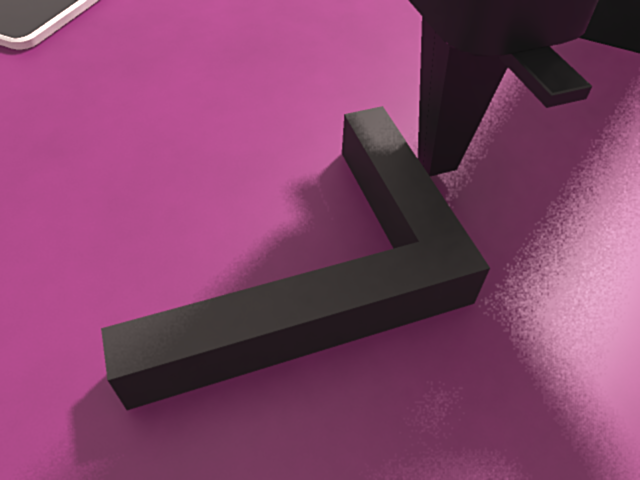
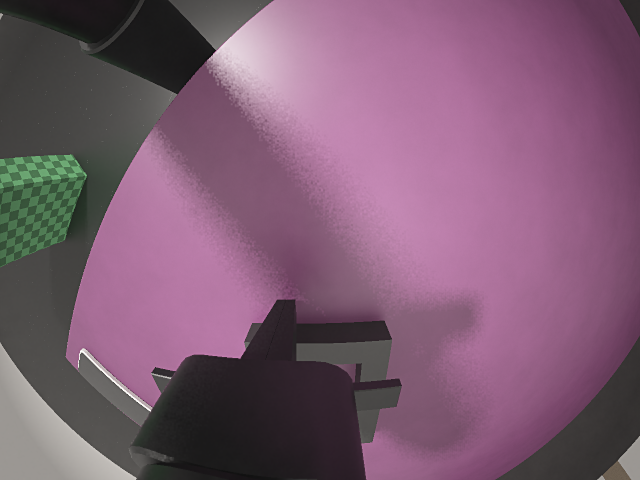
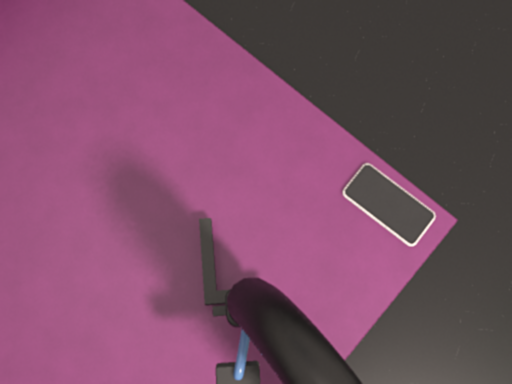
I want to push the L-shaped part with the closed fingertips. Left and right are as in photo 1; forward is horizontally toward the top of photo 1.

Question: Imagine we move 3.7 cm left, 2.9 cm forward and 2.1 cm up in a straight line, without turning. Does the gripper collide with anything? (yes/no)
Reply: yes
